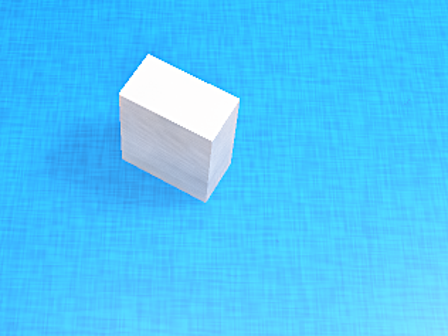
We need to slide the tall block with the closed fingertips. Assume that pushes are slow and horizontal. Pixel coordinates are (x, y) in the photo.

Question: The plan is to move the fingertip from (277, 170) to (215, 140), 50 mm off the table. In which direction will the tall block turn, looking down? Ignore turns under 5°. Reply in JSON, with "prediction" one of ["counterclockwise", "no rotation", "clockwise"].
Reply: {"prediction": "no rotation"}

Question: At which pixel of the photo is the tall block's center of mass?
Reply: (177, 130)
